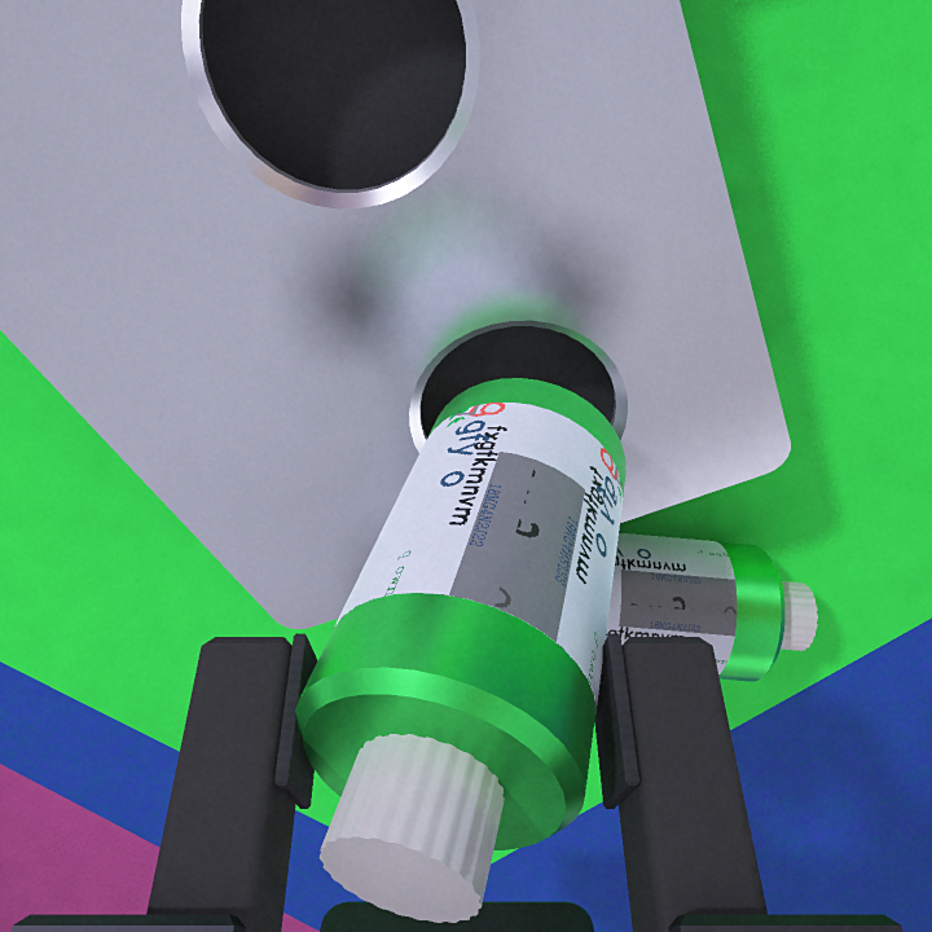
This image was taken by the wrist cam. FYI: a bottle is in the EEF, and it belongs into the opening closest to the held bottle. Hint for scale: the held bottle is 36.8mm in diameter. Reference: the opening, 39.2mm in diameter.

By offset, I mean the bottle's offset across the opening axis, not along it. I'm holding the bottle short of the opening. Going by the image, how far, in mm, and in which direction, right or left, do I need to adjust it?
0.8 mm, left

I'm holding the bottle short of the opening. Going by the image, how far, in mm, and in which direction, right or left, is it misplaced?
0.8 mm, right

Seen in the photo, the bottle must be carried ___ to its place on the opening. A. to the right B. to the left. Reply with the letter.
B

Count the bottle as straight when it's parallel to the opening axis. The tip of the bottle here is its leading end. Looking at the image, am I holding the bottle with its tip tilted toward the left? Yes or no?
No

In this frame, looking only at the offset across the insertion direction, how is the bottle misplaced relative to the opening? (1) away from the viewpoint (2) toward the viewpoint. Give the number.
1
